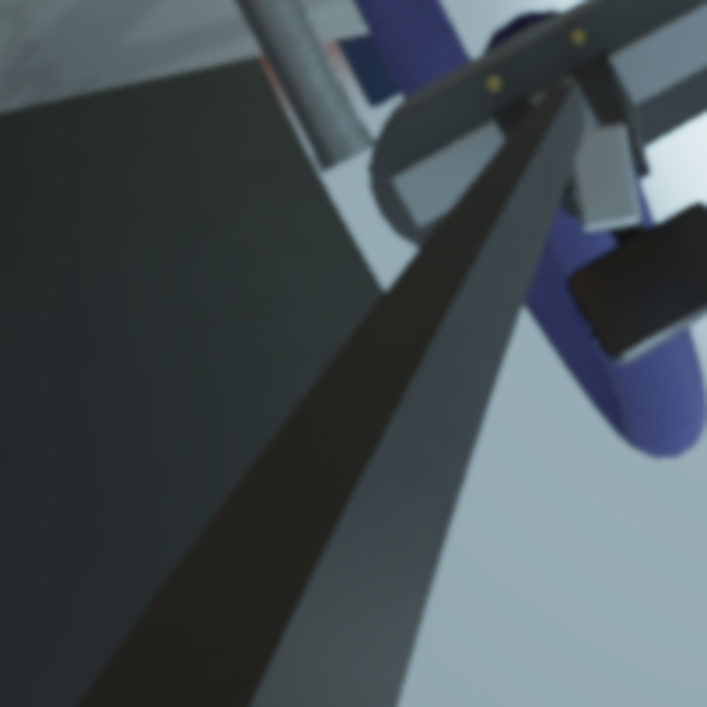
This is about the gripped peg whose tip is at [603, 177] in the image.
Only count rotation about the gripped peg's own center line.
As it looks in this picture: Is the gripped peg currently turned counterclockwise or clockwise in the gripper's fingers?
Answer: clockwise

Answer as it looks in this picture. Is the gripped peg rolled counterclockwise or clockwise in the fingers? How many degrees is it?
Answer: 19.5 degrees clockwise

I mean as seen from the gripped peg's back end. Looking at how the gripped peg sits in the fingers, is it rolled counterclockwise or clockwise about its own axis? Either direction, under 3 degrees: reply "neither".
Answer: counterclockwise

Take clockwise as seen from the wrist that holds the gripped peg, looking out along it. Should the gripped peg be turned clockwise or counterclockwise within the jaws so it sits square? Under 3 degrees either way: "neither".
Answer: clockwise
